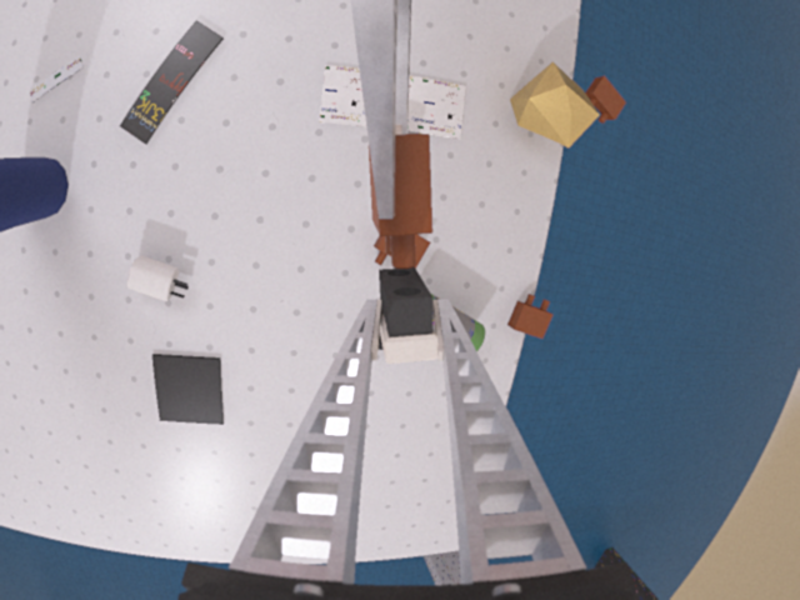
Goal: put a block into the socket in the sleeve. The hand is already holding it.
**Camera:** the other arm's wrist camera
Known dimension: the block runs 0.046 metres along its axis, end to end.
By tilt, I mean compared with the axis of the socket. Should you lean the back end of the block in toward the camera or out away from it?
toward

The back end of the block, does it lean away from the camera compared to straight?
Yes

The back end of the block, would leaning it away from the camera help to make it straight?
No

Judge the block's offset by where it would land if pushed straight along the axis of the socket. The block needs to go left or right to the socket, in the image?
Right

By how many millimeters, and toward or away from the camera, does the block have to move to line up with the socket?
3 mm toward the camera.

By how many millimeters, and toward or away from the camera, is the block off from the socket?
3 mm away from the camera.

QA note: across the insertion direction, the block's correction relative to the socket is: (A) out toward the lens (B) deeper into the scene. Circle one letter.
A
